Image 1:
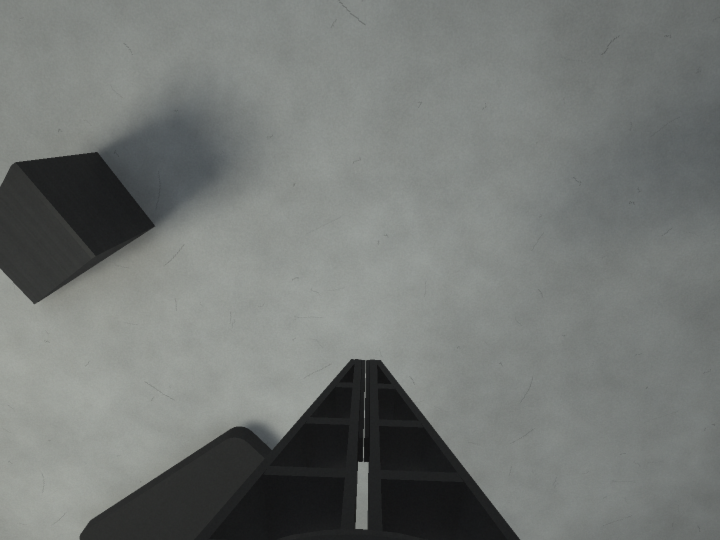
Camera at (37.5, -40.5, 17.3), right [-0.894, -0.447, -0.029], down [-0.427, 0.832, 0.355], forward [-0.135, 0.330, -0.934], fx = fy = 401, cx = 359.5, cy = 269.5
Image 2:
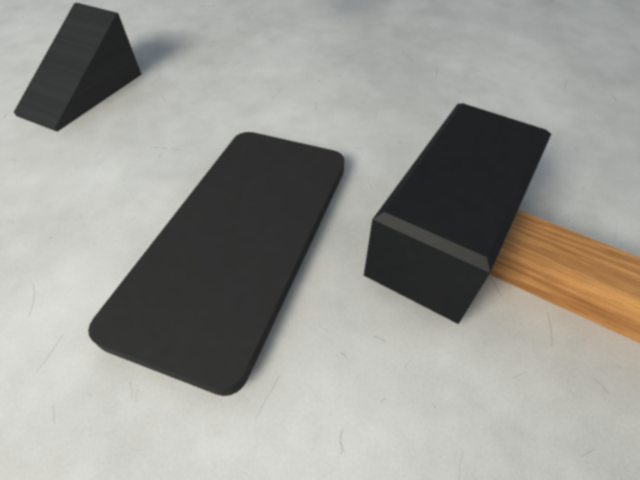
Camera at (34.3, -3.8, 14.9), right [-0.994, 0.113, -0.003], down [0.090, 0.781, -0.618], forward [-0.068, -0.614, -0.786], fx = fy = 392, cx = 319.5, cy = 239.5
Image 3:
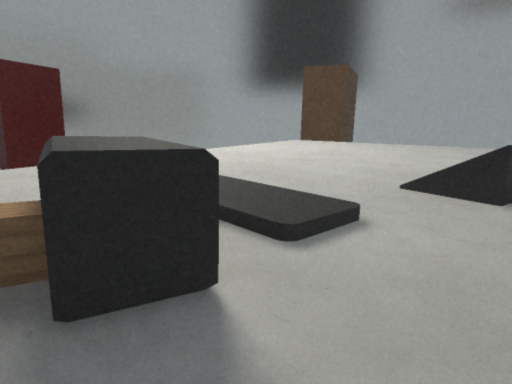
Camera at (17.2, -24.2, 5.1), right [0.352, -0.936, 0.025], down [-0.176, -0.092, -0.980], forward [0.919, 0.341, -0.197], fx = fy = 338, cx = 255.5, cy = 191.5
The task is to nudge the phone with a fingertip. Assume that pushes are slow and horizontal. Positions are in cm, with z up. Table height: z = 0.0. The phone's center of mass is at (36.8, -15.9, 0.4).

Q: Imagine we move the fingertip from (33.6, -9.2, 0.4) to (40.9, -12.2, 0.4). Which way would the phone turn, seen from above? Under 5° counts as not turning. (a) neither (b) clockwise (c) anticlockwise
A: b
